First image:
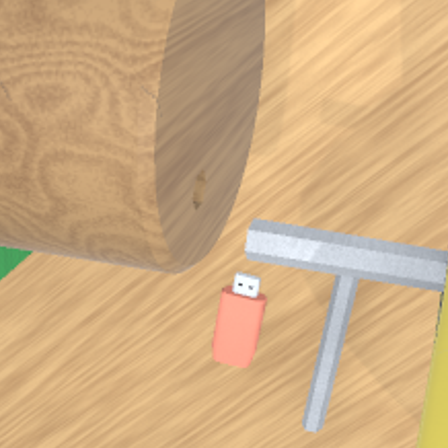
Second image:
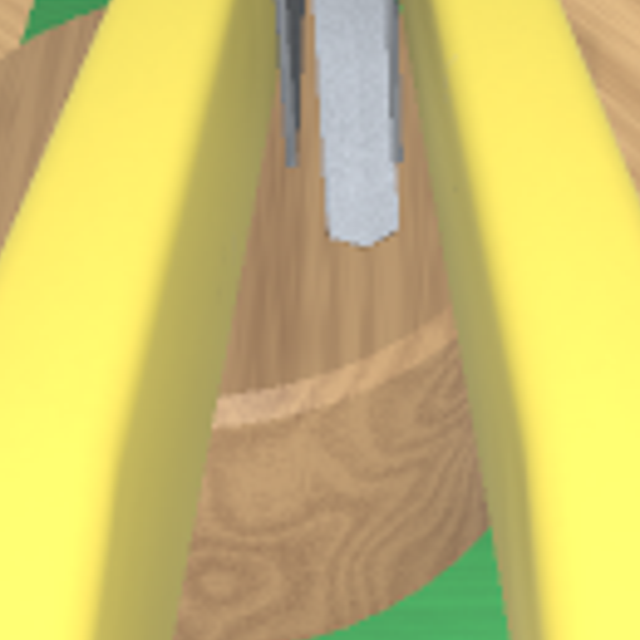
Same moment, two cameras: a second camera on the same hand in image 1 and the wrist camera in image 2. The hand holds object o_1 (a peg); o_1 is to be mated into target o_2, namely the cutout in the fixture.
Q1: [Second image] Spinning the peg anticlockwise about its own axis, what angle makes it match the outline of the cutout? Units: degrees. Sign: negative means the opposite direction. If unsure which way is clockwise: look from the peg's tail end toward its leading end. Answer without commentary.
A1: -8
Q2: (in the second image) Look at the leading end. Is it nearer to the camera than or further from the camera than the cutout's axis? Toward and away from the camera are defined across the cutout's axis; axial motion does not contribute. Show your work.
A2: The second image: leading end at (361, 219), cutout at (362, 221)
The first image: leading end at (250, 238), cutout at (199, 190)
Let g be the gap along the axis, d the offset away from the second image's camera, and s the offset to the right in the second image
s ≈ 0.0 mm
In the second image it looks 0.2 mm out along the axis: 0.75 g + 0.67 d = 0.2
In the first image it looks 10.0 mm out along the axis: 0.96 g + 0.23 d + 0.12 s = 10.0
Solving: g = 14.1 mm, d = -15.5 mm
Answer: nearer
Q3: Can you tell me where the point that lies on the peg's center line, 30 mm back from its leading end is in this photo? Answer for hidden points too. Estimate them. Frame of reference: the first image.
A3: (413, 266)
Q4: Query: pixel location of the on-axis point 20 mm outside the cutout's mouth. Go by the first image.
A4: (301, 207)
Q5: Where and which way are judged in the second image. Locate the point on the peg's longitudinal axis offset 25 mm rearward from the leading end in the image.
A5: (351, 9)
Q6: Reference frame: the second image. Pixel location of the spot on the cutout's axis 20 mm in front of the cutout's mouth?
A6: (355, 73)
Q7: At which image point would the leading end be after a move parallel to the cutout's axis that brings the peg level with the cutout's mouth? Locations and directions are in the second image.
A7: (367, 326)
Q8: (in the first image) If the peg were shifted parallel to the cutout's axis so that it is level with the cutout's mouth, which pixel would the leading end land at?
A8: (171, 225)
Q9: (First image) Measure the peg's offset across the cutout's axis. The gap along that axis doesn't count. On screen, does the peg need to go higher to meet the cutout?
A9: Yes
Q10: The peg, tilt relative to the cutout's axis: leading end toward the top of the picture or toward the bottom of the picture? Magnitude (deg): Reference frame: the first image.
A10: 0°
